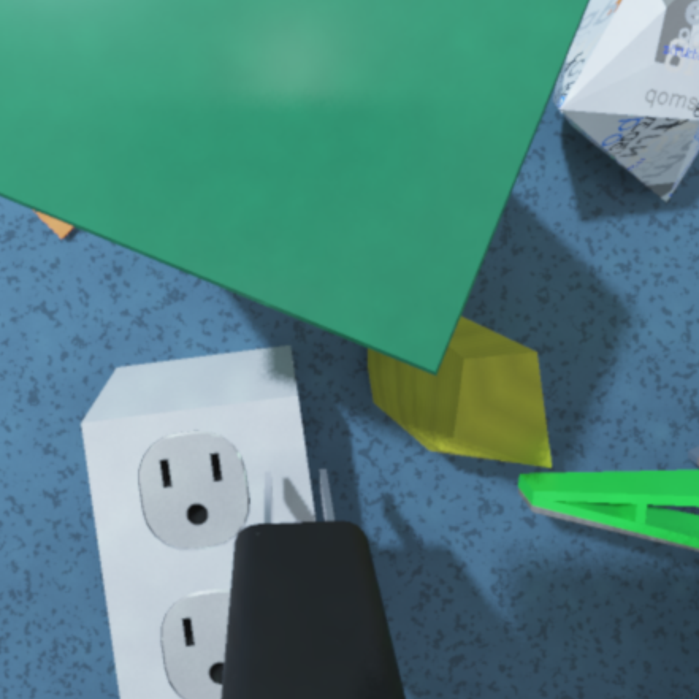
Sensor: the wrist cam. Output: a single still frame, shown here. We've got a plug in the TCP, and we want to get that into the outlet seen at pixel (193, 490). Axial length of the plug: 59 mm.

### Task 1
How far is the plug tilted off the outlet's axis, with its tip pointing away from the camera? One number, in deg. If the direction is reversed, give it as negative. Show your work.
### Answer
If it were straight, the plug would be seen about 40° from end-on
It's seen about 42° from end-on
Its back end leans 42 - 40 = 2° away from the camera, so its tip points toward the camera
Answer: -2

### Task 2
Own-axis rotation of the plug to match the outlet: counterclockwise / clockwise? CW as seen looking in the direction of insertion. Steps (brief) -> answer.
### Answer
Across its tip, its midline runs from (267, 504) to (328, 502)
Matched to the outlet, that would run from (267, 506) to (328, 500)
So it's rolled about 4° clockwise
Answer: counterclockwise

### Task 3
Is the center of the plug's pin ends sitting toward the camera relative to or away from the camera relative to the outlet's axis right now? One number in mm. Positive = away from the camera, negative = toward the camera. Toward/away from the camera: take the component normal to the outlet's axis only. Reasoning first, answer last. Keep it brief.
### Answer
Tip at (297, 503), outlet at (193, 490)
Gap along the axis ≈ 6.2 mm
Pushed straight in, it lands at (295, 482)
Its miss has a component of 15.3 px toward the camera
Scale that way ≈ 4.03 px/mm
Offset = 15.3 / 4.03 = 3.8 mm
Answer: -3.8

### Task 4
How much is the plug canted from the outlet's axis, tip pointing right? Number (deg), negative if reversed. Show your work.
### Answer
Tip at (297, 503)
30 mm back along its center line: (309, 664)
If it were straight, that would be at (313, 659)
The difference has a component of 3.0 px left
At about 6.19 px/mm, that's 3.0 / 6.19 = 0.5 mm
Its back end leans asin(0.5 / 30) = 1° that way, so its tip points right
Answer: 1

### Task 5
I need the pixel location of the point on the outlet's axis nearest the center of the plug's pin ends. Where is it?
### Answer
(189, 512)
